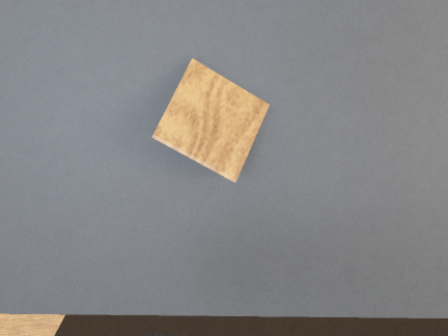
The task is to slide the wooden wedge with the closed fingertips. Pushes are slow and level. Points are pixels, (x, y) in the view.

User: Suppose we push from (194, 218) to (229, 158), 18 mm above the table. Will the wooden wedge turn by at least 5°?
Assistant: Yes.
